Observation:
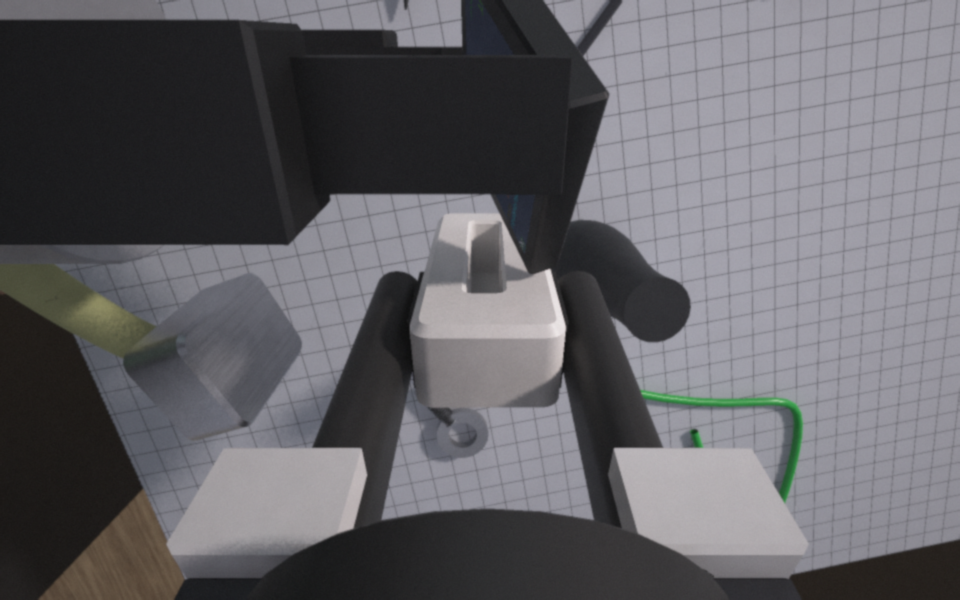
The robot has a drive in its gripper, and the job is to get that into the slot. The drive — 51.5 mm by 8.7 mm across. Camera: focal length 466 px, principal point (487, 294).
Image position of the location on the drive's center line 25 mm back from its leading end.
(514, 135)

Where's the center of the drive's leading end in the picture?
(507, 200)

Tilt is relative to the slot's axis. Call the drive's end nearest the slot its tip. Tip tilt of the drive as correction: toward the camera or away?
As correction, the tip should be tilted 34° toward the camera.

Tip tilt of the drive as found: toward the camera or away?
As found, the tip is tilted 34° away from the camera.

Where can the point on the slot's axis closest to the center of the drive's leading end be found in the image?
(484, 199)

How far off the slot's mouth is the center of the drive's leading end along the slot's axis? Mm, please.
16.2 mm

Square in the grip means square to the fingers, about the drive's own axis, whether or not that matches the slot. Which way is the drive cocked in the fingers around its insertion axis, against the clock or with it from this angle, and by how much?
Against the clock, 22°

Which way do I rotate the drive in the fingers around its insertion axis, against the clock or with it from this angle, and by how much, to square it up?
With the clock, 22°

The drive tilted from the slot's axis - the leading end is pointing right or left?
left

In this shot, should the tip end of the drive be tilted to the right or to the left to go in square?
It should be tilted to the right.

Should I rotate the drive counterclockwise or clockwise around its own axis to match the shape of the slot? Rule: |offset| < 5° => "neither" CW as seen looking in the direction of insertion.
clockwise

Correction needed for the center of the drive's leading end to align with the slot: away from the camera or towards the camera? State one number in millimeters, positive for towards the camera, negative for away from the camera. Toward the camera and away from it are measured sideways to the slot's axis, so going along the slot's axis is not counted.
-0.2

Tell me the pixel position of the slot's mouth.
(484, 250)

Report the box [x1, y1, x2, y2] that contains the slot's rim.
[465, 221, 503, 291]

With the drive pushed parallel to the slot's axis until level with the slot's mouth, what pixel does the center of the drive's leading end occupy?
(506, 251)

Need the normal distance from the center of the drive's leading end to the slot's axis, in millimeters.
6.8
